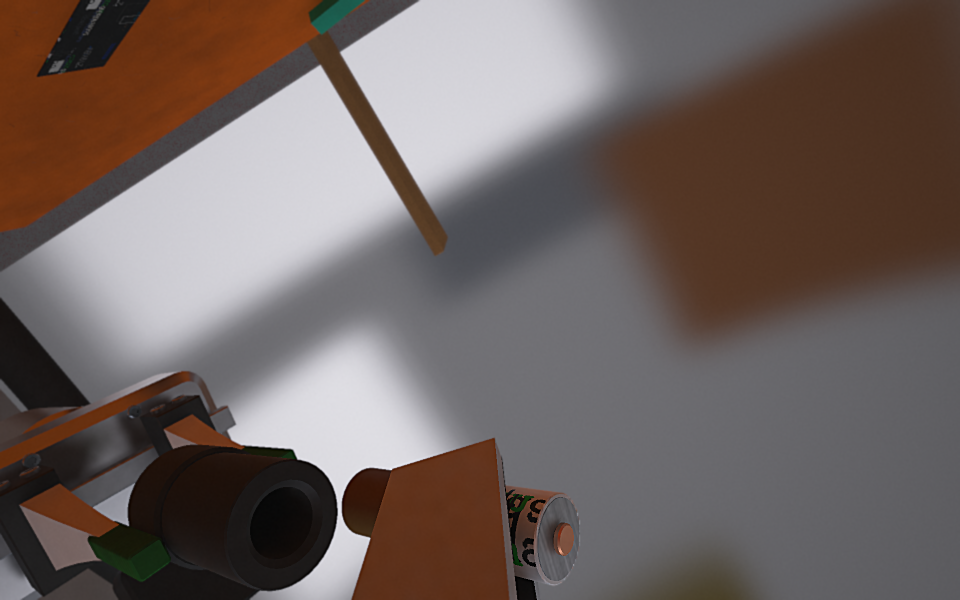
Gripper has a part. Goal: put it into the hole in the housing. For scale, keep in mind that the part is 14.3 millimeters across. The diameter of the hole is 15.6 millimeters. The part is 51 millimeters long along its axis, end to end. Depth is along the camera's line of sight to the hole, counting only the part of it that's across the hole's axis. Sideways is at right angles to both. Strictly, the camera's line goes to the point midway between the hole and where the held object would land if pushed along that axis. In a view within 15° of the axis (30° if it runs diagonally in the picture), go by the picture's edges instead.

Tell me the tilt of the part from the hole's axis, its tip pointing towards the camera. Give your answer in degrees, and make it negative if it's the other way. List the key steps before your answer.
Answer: If it were straight, the part would be seen about 39° from end-on
It's seen about 40° from end-on
Its rear end leans 40 - 39 = 1° further from the camera, so its tip points nearer to the camera
=> 1
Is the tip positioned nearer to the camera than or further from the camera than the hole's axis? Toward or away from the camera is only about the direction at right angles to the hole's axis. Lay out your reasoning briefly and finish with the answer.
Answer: Tip at [366, 500], hole at [286, 523]
Gap along the axis ≈ 16.5 mm
Pushed straight in, it lands at [324, 493]
Its miss has a component of 27.9 px further from the camera
Scale that way ≈ 3.63 px/mm
Offset = 27.9 / 3.63 = 7.7 mm
=> further
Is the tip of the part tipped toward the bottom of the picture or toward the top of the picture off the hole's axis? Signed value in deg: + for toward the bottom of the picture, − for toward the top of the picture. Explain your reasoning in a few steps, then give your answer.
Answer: Tip at [366, 500]
50 mm back along its center line: [560, 538]
If it were straight, that would be at [557, 531]
The difference has a component of 5.9 px toward the bottom of the picture
At about 6.53 px/mm, that's 5.9 / 6.53 = 0.9 mm
Its rear end leans asin(0.9 / 50) = 1° that way, so its tip points toward the top of the picture
=> -1
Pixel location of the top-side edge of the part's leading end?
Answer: [375, 468]
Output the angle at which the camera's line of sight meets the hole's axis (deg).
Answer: 32 degrees
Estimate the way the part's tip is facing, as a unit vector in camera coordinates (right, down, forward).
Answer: [-0.77, 0.10, 0.63]
